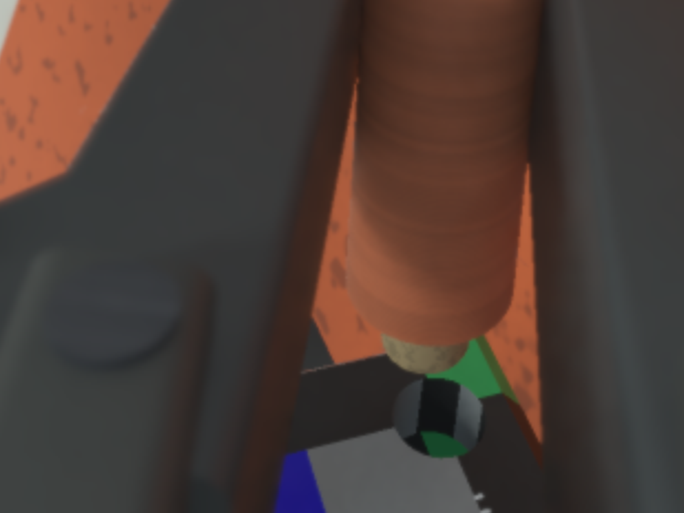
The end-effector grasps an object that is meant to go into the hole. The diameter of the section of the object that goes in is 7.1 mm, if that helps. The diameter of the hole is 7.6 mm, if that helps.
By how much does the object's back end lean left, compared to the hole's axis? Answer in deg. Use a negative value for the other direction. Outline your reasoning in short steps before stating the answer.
Leading end at (425, 340)
20 mm back along its center line: (442, 125)
If it were straight, that would be at (451, 127)
The difference has a component of 9.1 px left
At about 13.25 px/mm, that's 9.1 / 13.25 = 0.7 mm
Its back end leans asin(0.7 / 20) = 2° that way, so its leading end points right
=> 2
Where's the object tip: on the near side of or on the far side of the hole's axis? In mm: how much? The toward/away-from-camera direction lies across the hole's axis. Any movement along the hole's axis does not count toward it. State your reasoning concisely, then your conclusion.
Leading end at (425, 340), hole at (439, 416)
Gap along the axis ≈ 6.4 mm
Pushed straight in, it lands at (417, 403)
Its miss has a component of 9.8 px to the far side
Scale that way ≈ 10.32 px/mm
Offset = 9.8 / 10.32 = 0.9 mm
=> far side, 0.9 mm
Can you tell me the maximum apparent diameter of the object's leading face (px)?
88 px
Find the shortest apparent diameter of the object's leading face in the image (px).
68 px
